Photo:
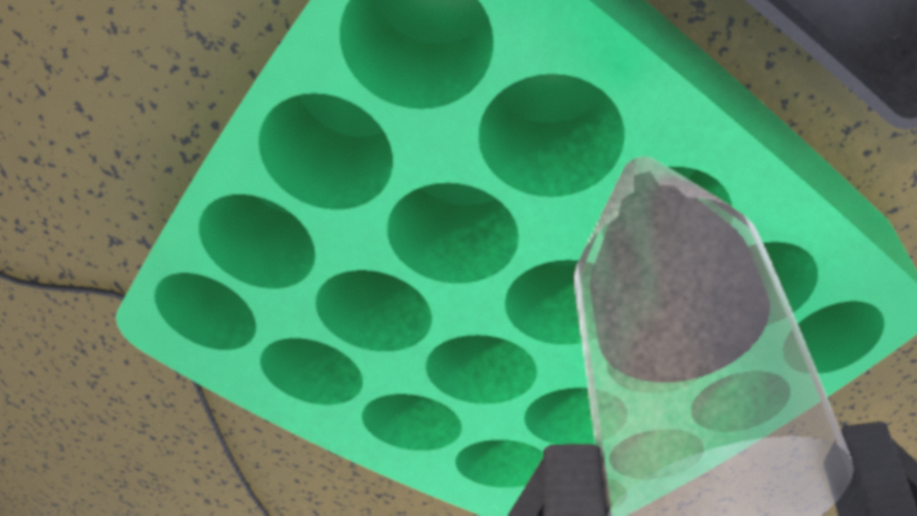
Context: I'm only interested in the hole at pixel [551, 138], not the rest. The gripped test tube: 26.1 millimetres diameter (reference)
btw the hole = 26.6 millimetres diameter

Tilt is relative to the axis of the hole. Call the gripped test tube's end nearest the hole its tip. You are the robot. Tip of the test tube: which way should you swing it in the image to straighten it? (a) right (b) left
a
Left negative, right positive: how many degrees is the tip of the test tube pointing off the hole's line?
-3°
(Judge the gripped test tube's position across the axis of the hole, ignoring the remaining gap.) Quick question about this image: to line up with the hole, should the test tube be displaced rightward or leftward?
It should be displaced leftward.
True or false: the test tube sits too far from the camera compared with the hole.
False
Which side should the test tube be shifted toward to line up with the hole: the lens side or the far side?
the far side
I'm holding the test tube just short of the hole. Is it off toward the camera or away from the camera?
It's off toward the camera.
